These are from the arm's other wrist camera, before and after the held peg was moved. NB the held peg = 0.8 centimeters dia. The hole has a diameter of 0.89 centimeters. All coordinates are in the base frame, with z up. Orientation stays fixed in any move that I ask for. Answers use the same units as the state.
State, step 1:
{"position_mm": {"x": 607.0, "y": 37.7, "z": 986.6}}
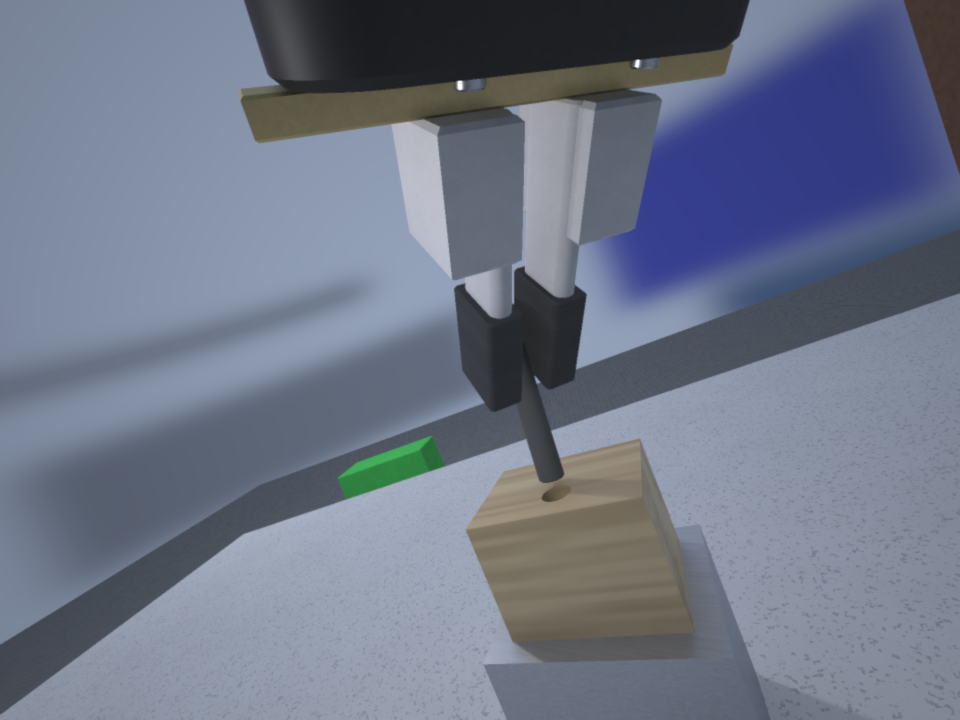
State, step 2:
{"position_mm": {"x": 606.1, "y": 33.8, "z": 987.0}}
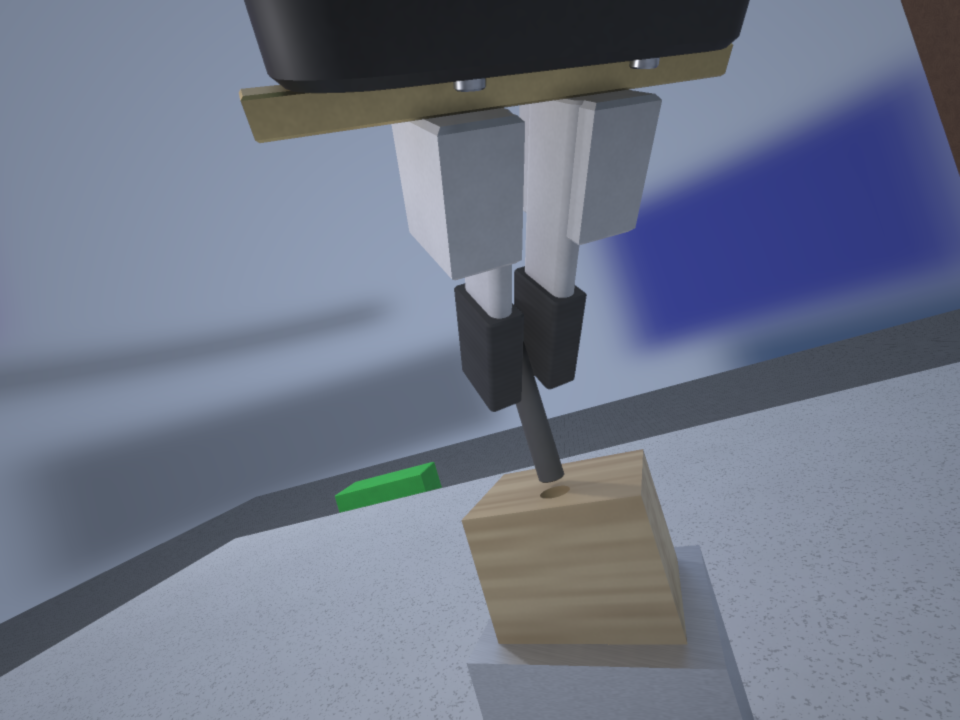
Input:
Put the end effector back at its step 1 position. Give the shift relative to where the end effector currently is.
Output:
{"x": 0.9, "y": 3.9, "z": -0.4}

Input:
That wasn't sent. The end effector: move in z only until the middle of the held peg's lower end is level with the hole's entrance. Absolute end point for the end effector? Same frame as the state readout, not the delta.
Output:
{"x": 606.1, "y": 33.8, "z": 984.8}
